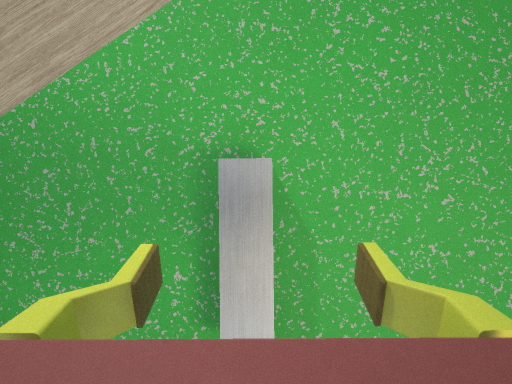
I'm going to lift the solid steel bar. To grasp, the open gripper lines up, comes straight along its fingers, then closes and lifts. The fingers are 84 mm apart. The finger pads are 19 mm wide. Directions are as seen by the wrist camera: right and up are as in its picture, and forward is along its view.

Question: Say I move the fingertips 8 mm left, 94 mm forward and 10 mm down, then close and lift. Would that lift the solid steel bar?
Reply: Yes

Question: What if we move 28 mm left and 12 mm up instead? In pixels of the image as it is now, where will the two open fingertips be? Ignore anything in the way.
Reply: (95, 236) and (289, 235)

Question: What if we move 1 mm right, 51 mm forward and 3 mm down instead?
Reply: (187, 250) and (331, 249)

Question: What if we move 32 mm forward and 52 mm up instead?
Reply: (178, 151) and (337, 150)

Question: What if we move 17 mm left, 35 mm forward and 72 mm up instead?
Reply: (146, 114) and (303, 113)

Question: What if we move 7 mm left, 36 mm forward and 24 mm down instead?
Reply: (167, 294) and (322, 293)

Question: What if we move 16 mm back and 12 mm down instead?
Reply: (149, 304) and (368, 303)

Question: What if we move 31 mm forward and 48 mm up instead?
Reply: (177, 160) and (338, 158)

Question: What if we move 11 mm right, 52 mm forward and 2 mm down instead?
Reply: (204, 248) and (347, 247)
